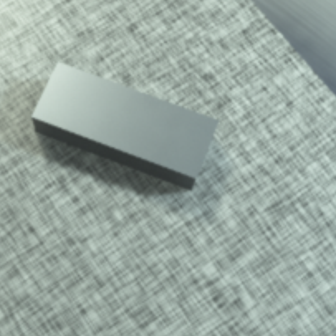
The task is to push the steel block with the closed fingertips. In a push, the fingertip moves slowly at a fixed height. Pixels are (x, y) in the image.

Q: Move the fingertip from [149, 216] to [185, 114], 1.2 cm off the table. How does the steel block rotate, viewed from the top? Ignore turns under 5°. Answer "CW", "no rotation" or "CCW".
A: CCW
